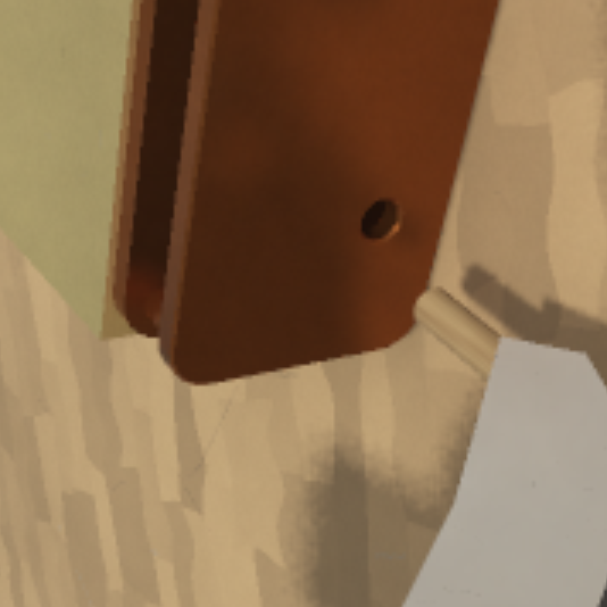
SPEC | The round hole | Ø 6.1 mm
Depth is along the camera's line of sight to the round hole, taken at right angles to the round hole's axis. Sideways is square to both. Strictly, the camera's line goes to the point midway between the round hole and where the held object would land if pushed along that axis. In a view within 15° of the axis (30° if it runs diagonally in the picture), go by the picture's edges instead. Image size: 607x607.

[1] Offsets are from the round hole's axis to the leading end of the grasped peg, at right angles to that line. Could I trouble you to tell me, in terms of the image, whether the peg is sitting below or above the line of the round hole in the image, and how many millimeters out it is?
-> Below, 4.6 mm
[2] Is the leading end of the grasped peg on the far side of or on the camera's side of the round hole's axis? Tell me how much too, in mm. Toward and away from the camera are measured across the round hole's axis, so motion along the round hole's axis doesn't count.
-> 3.2 mm to the camera's side
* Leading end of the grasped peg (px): (430, 305)
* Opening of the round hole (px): (381, 221)
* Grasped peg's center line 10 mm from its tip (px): (480, 347)
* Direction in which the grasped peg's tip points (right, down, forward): [-0.64, -0.53, 0.55]
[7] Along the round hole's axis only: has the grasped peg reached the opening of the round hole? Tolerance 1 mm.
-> No
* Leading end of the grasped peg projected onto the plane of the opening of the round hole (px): (347, 238)
